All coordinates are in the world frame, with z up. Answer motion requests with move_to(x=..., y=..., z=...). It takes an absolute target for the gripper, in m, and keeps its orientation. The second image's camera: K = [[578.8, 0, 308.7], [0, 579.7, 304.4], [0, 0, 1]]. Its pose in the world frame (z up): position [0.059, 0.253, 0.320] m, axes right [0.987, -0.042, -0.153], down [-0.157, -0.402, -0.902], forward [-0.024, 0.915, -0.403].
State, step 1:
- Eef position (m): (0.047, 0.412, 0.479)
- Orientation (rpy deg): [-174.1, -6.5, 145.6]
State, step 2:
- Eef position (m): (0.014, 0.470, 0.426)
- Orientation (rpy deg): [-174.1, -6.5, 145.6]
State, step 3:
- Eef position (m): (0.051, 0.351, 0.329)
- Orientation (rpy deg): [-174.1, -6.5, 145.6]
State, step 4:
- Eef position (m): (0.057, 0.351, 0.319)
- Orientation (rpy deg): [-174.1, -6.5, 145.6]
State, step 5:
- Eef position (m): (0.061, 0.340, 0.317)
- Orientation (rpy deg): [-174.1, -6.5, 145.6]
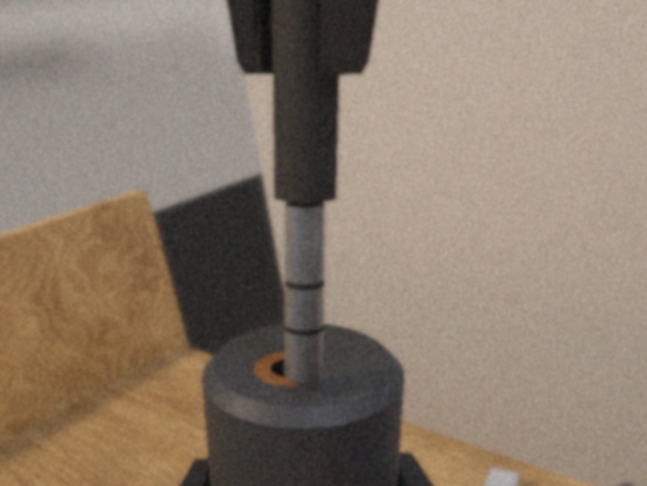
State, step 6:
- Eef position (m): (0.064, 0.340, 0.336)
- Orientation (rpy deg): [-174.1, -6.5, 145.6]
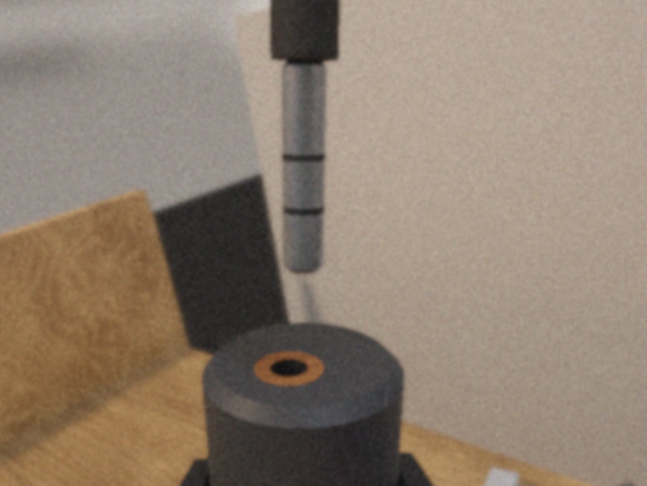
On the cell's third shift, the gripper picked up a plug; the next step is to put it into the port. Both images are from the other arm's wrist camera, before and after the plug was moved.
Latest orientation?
[-174.1, -6.5, 145.6]
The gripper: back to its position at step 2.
move_to(x=0.014, y=0.470, z=0.426)
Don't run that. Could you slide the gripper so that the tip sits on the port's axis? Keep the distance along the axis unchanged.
move_to(x=0.062, y=0.348, z=0.336)
